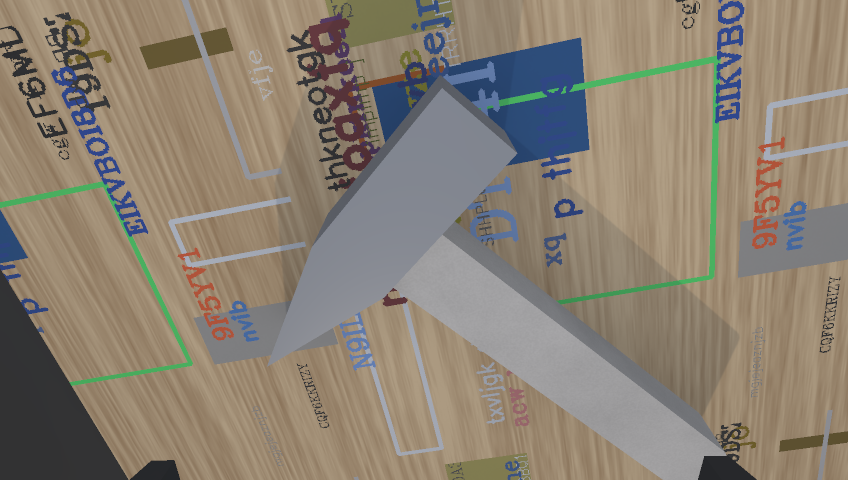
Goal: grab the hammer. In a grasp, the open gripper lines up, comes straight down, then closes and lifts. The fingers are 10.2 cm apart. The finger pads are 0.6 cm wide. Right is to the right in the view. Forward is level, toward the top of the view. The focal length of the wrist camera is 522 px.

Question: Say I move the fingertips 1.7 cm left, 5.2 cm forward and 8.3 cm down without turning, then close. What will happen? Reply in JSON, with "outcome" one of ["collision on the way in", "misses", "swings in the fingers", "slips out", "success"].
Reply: {"outcome": "slips out"}

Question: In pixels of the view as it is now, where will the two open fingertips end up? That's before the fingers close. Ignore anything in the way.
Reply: (208, 119) and (549, 112)

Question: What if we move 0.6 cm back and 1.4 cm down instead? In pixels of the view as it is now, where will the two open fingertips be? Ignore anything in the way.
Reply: (210, 440) and (665, 436)
